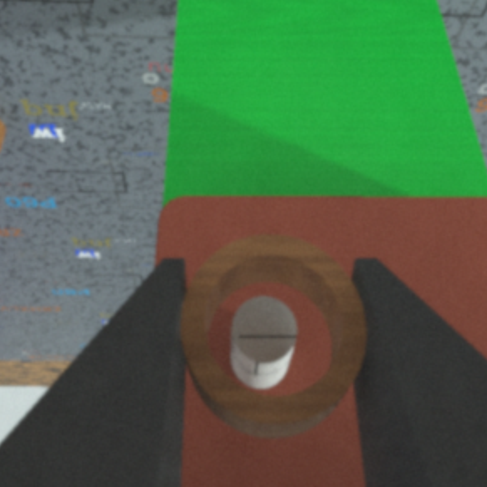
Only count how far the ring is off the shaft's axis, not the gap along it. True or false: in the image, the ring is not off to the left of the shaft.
True
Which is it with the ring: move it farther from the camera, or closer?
Move it farther from the camera, 4.1 mm.
